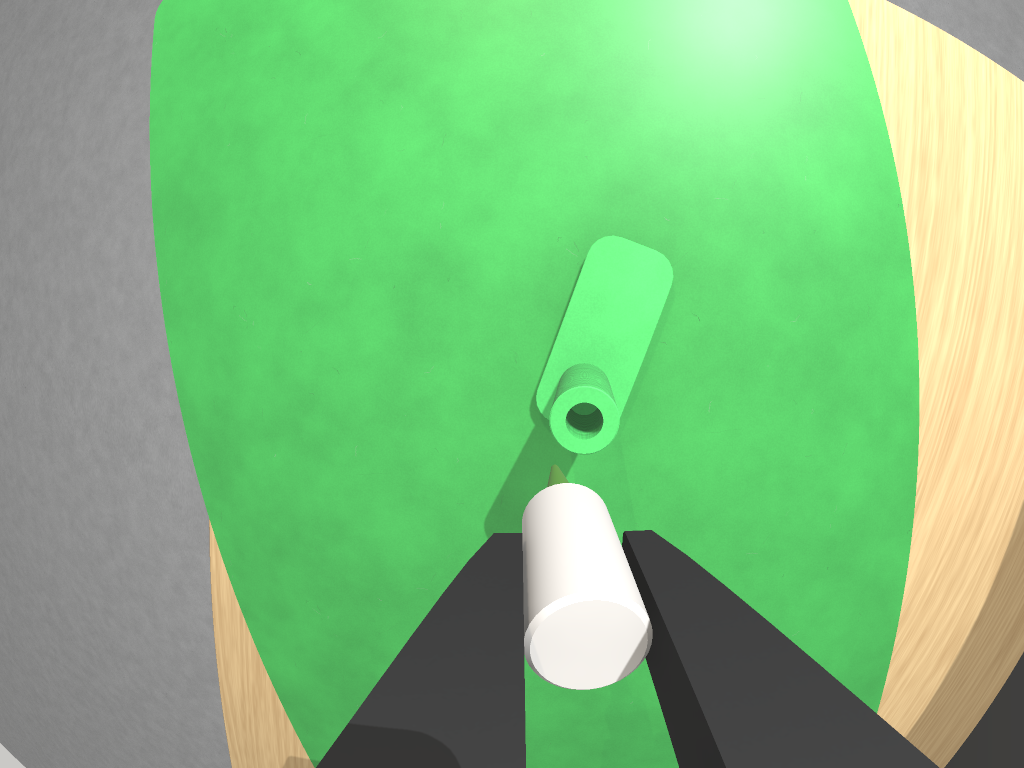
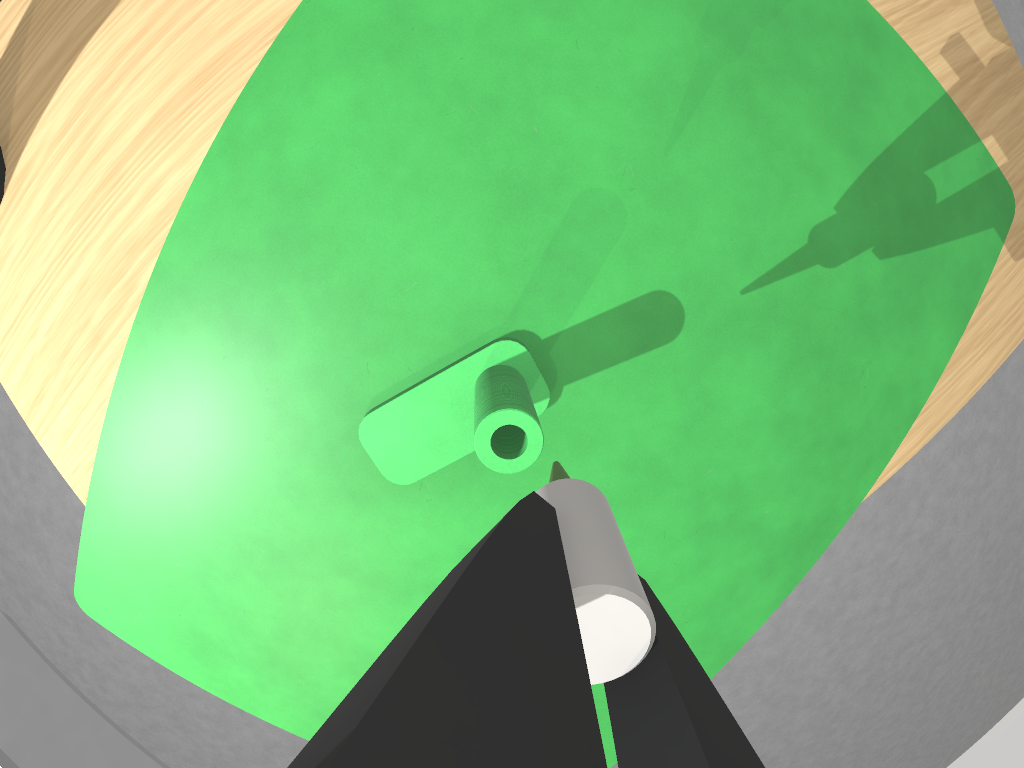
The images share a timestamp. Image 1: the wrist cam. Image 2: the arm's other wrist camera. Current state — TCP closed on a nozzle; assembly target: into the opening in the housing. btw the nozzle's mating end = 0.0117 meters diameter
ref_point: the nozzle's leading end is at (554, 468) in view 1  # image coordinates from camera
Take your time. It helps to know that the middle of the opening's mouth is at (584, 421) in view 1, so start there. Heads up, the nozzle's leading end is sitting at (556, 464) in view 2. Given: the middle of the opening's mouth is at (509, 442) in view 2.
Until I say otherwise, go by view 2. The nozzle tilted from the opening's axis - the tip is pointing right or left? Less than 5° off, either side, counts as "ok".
ok
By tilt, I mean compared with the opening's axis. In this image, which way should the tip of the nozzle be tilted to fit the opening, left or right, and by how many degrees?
Left, 3 degrees
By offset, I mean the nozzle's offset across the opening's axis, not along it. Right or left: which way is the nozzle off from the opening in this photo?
It's off to the right.
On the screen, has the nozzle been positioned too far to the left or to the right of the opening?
It has been positioned too far to the right.
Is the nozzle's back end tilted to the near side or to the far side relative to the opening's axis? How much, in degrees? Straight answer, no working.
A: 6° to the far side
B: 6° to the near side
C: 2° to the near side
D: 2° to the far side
B
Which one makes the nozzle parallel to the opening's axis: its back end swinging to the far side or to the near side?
Far side
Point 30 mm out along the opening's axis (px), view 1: (584, 445)
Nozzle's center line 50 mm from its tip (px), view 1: (570, 546)
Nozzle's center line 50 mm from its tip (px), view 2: (572, 541)
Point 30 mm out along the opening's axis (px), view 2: (515, 481)
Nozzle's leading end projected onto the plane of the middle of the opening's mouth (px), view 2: (546, 437)
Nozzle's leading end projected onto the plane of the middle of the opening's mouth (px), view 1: (558, 447)
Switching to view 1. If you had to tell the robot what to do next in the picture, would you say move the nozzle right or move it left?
I'd say move it right.
